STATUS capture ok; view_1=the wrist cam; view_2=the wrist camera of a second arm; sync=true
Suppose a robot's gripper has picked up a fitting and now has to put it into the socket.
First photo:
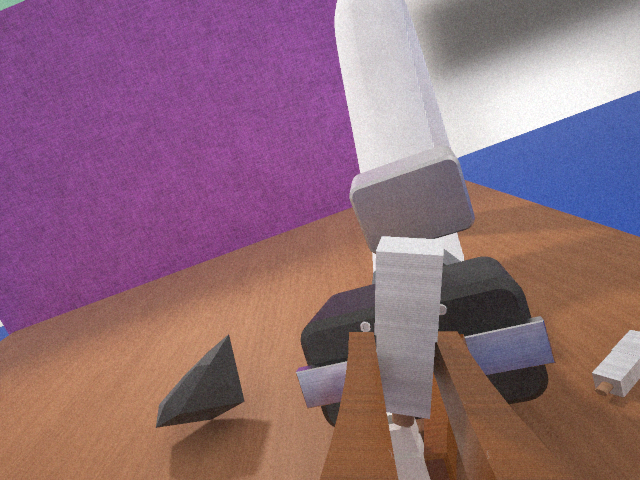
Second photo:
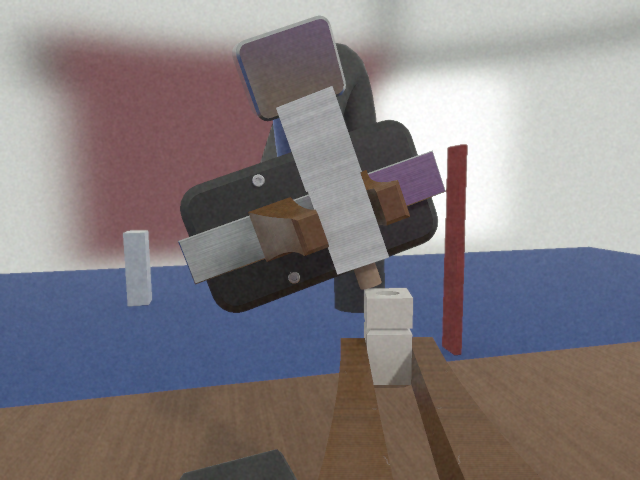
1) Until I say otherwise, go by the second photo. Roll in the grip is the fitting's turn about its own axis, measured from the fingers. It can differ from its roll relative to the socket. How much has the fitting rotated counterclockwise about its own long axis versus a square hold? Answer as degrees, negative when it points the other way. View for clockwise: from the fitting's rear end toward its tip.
-13
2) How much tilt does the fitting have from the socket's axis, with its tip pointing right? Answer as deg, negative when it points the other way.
+19
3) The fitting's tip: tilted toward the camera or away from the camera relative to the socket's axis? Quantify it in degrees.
Toward, 1°
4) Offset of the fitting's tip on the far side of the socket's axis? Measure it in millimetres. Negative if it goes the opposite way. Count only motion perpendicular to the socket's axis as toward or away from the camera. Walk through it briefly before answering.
The second photo: tip at (371, 286), socket at (387, 293)
The first photo: tip at (402, 421), socket at (390, 419)
Let g be the gap along the axis, d the offset away from the second photo's camera, and s the offset to the right in the second photo
s ≈ -4.1 mm
In the second photo it looks 1.7 mm out along the axis: 0.96 g + 0.28 d + 0.01 s = 1.7
In the first photo it looks -1.5 mm out along the axis: 0.81 g - 0.54 d + 0.23 s = -1.5
Solving: g = 1.1 mm, d = 2.6 mm
=> +2.6
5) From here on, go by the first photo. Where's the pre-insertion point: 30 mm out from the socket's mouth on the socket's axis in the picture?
(355, 321)
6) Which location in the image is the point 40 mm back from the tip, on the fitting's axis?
(408, 282)
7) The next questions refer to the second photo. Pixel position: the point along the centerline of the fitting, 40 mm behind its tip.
(318, 136)
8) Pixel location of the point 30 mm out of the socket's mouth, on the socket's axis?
(389, 171)
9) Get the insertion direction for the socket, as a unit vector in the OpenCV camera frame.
[0.01, 0.99, 0.16]
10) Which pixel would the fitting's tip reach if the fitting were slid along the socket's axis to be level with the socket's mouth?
(371, 289)
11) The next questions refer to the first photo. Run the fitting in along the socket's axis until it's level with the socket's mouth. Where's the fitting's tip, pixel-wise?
(403, 425)
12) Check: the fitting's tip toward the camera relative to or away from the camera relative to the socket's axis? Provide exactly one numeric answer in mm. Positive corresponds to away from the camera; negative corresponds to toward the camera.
-4.0
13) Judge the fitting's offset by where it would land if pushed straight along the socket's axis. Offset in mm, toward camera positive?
4.0 mm
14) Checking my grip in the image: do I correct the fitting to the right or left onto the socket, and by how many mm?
Left, 2.9 mm
